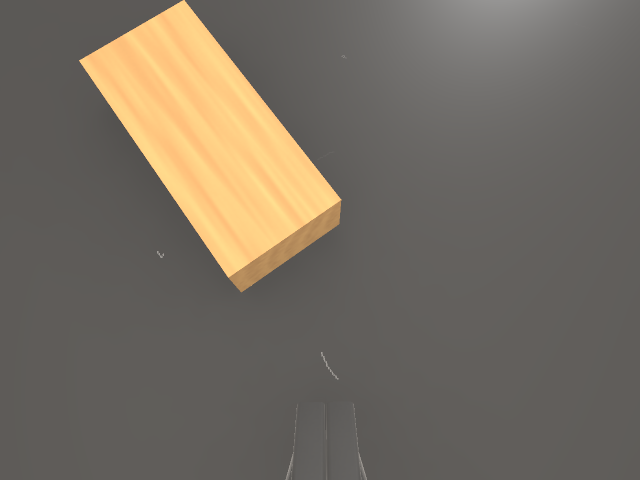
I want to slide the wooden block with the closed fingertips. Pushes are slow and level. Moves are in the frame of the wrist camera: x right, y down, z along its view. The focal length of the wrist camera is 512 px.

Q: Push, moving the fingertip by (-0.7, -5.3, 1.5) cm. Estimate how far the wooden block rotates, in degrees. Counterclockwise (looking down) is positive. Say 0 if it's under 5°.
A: 13
